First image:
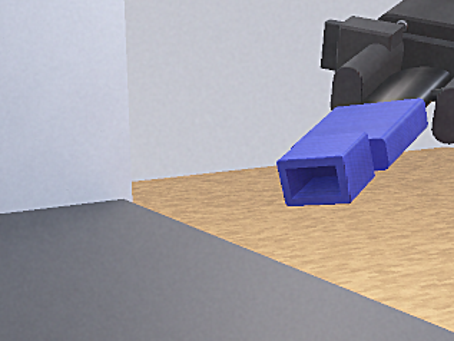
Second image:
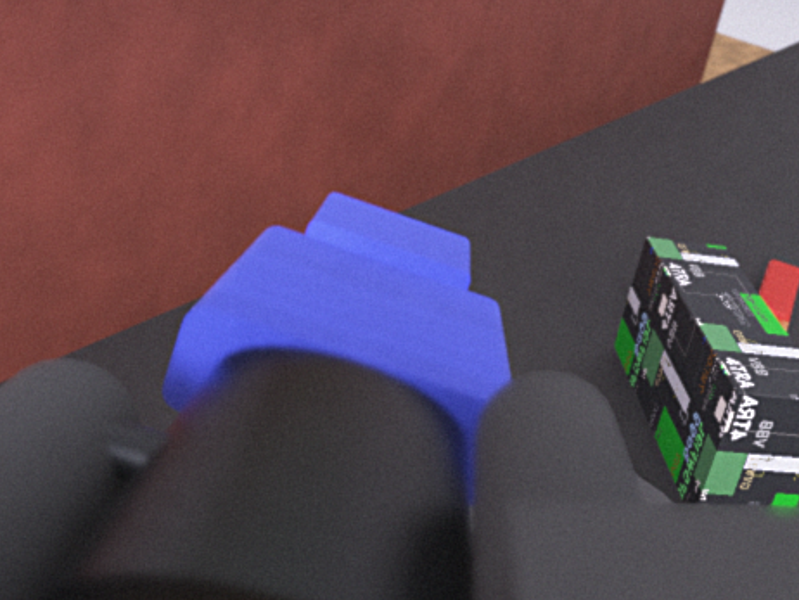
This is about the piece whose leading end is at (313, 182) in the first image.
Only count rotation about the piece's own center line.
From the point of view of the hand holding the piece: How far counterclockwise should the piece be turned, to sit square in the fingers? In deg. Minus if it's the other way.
18
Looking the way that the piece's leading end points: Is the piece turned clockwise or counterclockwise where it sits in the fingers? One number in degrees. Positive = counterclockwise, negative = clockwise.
-18
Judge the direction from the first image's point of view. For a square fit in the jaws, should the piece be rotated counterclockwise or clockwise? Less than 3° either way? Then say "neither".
Clockwise
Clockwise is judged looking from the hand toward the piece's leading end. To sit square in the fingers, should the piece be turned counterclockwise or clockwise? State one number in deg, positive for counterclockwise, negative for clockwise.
18
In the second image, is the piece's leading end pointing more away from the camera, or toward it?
Away
